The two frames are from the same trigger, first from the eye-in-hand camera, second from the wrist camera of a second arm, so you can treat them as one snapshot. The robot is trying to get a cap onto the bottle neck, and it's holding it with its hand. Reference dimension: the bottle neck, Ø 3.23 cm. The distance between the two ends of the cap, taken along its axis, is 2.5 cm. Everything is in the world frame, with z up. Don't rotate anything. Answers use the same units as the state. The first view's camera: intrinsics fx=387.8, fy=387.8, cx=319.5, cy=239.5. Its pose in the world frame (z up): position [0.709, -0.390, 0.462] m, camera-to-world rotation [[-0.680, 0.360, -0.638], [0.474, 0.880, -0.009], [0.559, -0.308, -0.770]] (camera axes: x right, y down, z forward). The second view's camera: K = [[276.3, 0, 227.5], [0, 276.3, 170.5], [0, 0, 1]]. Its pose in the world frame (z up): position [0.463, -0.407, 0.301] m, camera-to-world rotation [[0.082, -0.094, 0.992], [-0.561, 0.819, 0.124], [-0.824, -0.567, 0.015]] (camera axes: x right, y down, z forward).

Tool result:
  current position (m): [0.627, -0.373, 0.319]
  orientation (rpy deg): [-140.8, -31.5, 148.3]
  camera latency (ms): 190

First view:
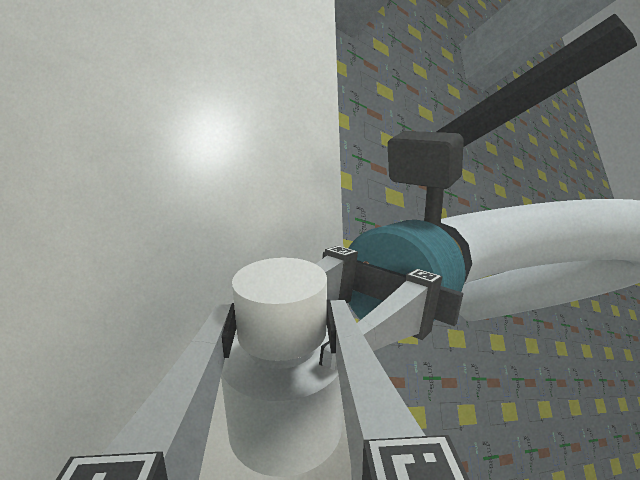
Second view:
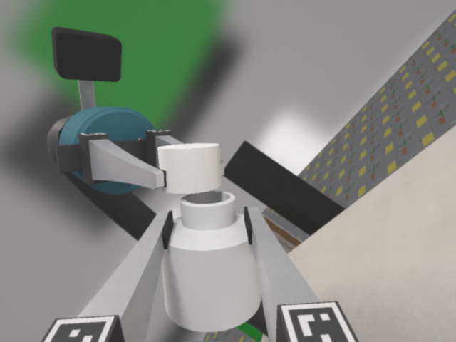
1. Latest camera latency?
190 ms
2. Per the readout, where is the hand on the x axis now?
0.627 m
